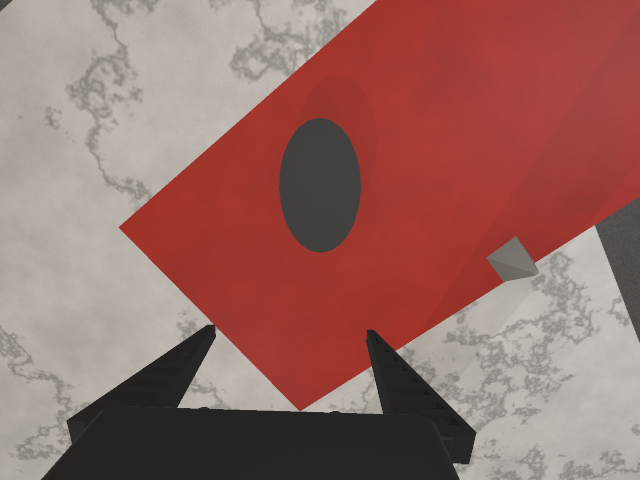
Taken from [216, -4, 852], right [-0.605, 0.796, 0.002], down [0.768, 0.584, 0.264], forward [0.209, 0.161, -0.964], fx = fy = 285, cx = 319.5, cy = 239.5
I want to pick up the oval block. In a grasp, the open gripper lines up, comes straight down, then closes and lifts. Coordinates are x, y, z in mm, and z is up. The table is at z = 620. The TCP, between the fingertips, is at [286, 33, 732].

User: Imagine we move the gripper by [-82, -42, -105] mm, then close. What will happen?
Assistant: It's held firmly, and lifts cleanly.

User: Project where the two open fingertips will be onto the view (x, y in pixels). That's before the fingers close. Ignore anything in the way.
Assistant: [275, 143] and [371, 147]

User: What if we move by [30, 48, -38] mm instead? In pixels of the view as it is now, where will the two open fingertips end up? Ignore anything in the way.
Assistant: [274, 369] and [384, 372]

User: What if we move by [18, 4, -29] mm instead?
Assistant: [222, 327] and [343, 331]

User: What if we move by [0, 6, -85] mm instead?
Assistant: [260, 271] and [354, 275]

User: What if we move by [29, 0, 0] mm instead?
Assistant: [185, 371] and [329, 375]

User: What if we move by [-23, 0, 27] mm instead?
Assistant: [223, 328] and [418, 334]

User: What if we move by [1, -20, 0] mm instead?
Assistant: [176, 308] and [331, 314]

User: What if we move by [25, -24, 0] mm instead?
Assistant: [144, 340] and [294, 345]

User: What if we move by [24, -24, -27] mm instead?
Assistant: [174, 311] and [300, 315]
